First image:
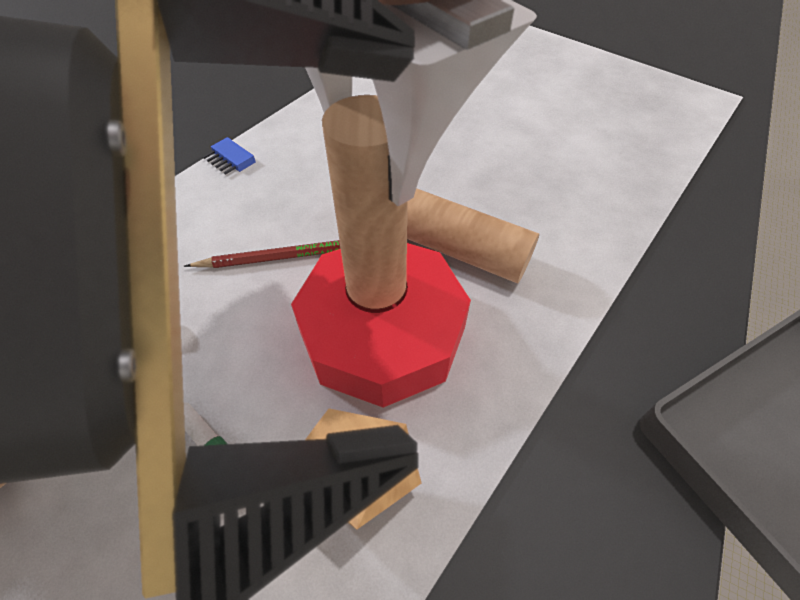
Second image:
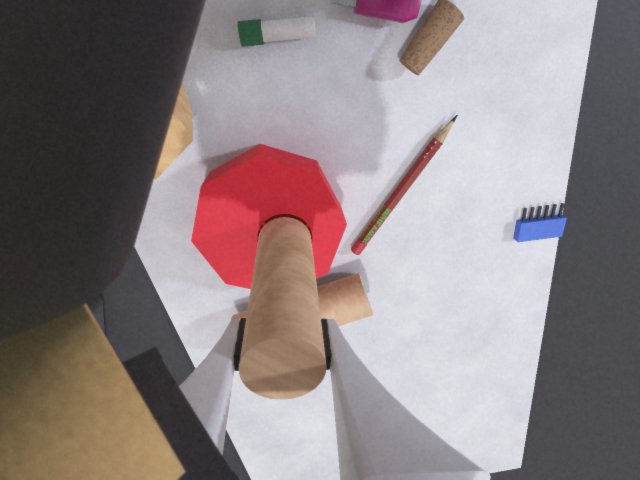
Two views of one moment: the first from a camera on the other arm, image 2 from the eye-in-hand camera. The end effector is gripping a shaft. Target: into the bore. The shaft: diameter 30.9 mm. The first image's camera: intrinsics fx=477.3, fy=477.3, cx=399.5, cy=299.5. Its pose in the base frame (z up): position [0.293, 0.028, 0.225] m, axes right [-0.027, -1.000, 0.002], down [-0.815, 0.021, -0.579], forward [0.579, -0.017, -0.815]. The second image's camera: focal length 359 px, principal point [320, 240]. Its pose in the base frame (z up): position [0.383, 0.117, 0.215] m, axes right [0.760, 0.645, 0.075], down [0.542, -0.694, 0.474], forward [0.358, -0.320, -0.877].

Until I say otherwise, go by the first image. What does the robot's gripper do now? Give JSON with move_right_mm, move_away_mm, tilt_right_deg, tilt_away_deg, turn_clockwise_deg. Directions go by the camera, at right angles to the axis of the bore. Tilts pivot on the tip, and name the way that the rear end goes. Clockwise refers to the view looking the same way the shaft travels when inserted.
{"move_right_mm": 0.0, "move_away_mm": 0.0, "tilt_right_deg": 0, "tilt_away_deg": 0, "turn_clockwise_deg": 0}
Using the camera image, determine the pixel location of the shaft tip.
[376, 283]
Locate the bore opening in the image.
[376, 287]
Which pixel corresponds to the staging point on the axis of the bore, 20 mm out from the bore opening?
[374, 262]
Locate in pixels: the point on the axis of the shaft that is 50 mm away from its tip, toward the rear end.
[371, 213]
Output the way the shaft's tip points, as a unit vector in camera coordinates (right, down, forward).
[0.00, 0.58, 0.81]
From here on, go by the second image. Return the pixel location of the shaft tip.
[284, 241]
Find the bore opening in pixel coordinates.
[285, 238]
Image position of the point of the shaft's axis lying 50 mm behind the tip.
[284, 292]
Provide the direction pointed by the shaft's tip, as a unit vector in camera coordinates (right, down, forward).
[-0.08, -0.48, 0.88]
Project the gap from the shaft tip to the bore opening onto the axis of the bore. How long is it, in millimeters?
3 mm
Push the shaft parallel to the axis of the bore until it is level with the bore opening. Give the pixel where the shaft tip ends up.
[285, 238]
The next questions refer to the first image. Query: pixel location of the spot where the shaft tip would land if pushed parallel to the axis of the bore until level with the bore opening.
[376, 287]
